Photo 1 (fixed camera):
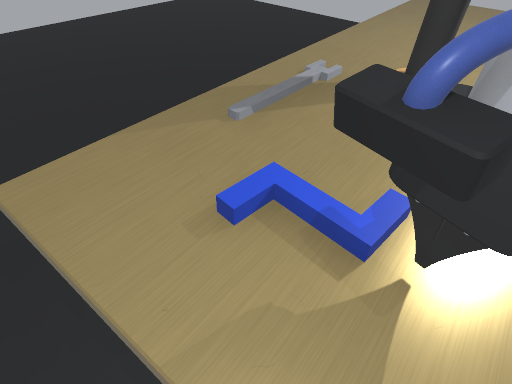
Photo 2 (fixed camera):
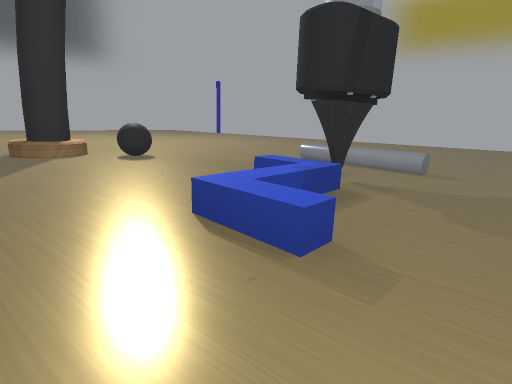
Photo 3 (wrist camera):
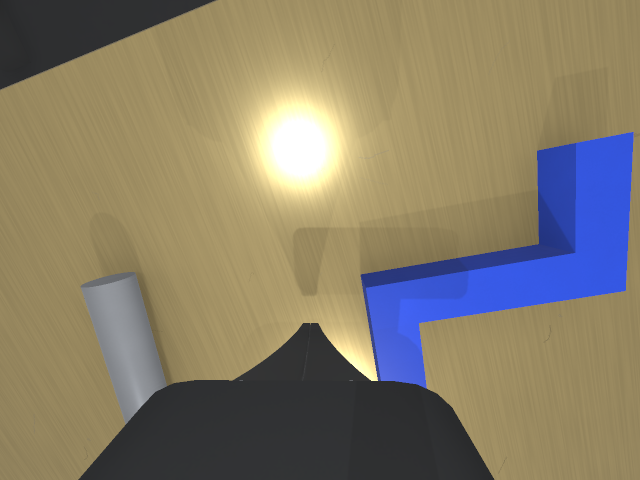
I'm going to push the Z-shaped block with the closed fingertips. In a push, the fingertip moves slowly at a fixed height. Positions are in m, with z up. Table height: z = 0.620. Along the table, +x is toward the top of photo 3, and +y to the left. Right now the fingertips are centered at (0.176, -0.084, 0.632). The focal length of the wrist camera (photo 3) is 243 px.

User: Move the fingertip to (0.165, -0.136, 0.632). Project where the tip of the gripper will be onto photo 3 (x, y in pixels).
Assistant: (398, 345)

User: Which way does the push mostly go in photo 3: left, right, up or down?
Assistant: right

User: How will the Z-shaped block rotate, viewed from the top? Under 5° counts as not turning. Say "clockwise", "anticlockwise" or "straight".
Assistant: anticlockwise
